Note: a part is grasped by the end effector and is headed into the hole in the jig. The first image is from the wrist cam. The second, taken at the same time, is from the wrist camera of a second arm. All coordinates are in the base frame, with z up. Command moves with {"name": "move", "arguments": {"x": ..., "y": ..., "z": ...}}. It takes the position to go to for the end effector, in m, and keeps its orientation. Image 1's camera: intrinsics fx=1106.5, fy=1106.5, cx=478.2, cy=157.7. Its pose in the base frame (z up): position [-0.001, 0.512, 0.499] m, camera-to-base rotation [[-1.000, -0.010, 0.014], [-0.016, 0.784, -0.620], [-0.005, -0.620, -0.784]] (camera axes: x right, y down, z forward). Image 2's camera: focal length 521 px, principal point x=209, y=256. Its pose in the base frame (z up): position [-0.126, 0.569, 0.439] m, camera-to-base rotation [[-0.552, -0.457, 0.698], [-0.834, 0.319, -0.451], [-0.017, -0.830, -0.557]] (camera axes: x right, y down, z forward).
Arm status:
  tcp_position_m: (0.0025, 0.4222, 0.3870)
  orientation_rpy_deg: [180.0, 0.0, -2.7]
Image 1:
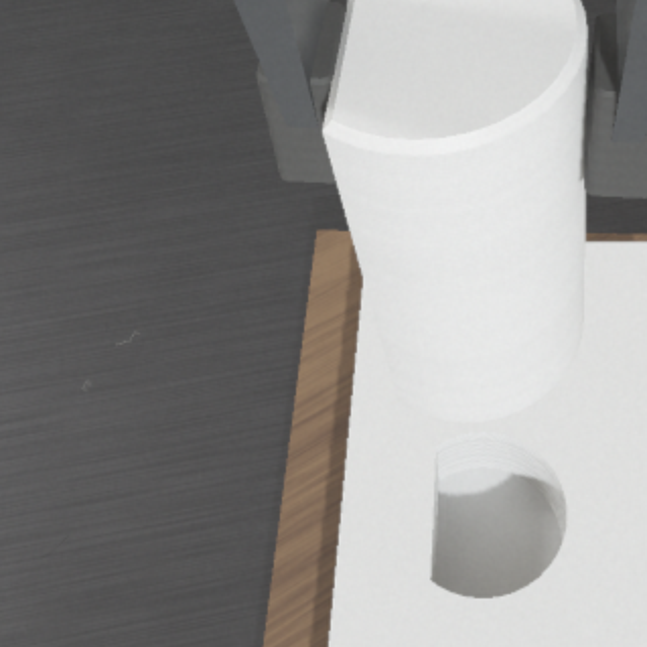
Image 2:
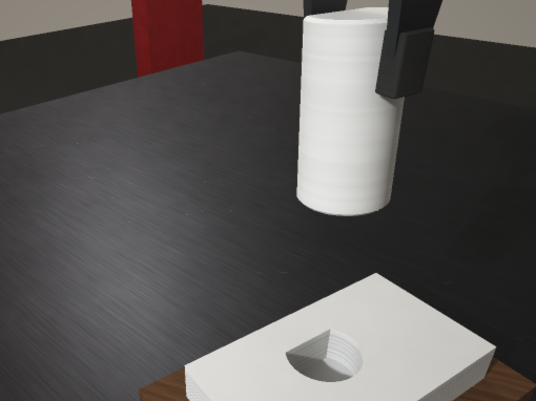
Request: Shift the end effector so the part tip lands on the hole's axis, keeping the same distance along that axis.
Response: {"name": "move", "arguments": {"x": 0.0008, "y": 0.4216, "z": 0.3870}}

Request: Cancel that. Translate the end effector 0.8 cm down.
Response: {"name": "move", "arguments": {"x": 0.0025, "y": 0.4222, "z": 0.3790}}

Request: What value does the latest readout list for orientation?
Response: [180.0, 0.0, -2.7]
